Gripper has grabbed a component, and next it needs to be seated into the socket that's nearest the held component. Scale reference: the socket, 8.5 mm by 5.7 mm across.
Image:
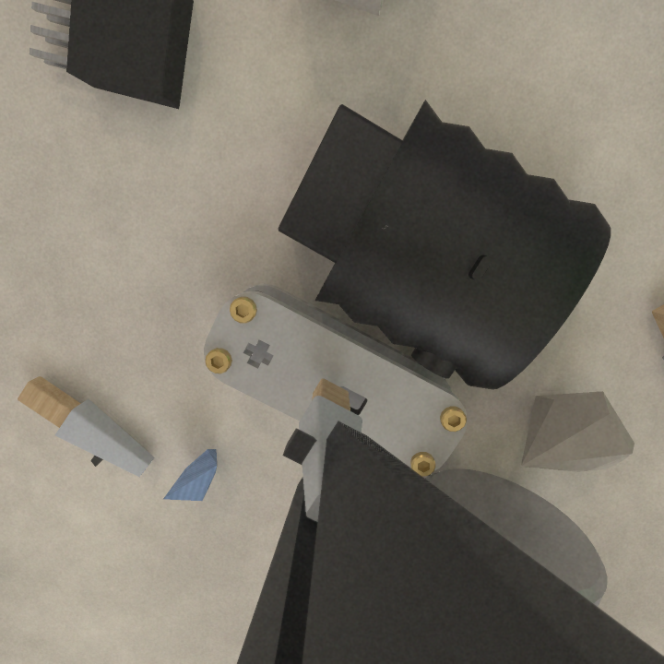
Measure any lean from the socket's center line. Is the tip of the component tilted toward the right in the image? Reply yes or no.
no
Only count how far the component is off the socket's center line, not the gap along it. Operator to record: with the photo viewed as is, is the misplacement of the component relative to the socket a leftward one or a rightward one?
Leftward
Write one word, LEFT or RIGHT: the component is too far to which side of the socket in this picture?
LEFT
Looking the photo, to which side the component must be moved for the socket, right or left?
Right
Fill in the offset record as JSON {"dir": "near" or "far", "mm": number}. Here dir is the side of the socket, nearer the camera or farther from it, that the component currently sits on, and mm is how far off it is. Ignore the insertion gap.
{"dir": "near", "mm": 3.8}
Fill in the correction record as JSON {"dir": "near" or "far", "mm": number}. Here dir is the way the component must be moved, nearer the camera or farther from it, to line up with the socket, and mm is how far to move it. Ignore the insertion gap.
{"dir": "far", "mm": 3.8}
